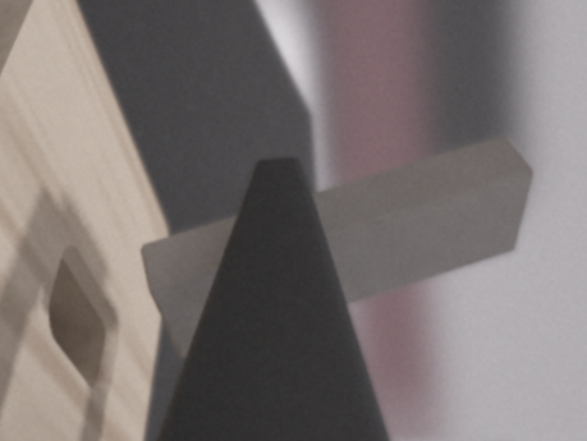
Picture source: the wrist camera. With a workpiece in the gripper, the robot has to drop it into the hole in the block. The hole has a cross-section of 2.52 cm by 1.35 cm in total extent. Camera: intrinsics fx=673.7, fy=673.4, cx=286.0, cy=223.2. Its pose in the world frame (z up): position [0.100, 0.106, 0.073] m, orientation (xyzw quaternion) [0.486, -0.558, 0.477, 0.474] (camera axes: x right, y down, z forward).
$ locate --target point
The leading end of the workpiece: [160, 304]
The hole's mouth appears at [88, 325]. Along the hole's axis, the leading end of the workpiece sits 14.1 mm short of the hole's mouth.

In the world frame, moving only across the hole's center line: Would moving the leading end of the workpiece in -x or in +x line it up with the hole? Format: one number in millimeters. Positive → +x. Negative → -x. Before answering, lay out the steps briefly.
Move down in the image ≈ 2.7 mm, along [-0.98, 0.19, 0.00]
Move away from the camera ≈ 4.4 mm, along [-0.19, -0.98, 0.00]
x: 2.7 × -0.98 + 4.4 × -0.19 = -3.5 mm
=> -3.5
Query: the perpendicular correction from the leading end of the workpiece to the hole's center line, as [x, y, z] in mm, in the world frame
[-3.5, -3.8, 0.0]
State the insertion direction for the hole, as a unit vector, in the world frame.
[0.00, 0.00, -1.00]
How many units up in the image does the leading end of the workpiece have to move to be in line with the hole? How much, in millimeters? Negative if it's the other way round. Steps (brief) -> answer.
Tip at [160, 304], hole at [88, 325]
Gap along the axis ≈ 14.1 mm
Pushed straight in, it lands at [77, 309]
Its miss has a component of 16.2 px up in the image
Scale that way ≈ 5.98 px/mm
Offset = 16.2 / 5.98 = 2.7 mm
=> -2.7
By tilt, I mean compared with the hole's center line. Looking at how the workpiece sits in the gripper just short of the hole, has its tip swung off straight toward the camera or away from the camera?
Its tip has swung 10° toward the camera.
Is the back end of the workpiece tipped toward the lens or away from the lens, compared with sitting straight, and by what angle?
Away from the lens, 10°
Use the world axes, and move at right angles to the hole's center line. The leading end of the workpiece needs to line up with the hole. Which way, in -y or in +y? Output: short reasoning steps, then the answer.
Move down in the image ≈ 2.7 mm, along [-0.98, 0.19, 0.00]
Move away from the camera ≈ 4.4 mm, along [-0.19, -0.98, 0.00]
y: 2.7 × 0.19 + 4.4 × -0.98 = -3.8 mm
=> -y
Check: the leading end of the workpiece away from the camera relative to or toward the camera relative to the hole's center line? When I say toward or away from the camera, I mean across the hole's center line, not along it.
Toward
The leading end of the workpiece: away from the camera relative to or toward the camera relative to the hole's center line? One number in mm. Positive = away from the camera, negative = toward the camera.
-4.4
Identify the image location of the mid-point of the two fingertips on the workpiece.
[291, 229]
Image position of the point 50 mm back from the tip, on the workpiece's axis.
[443, 216]
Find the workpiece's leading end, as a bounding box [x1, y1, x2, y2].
[139, 248, 179, 355]
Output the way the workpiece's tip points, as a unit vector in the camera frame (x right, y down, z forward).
[-0.95, 0.29, -0.11]
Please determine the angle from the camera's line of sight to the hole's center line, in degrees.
68 degrees
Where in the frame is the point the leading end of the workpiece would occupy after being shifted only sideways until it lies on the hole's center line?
[168, 320]
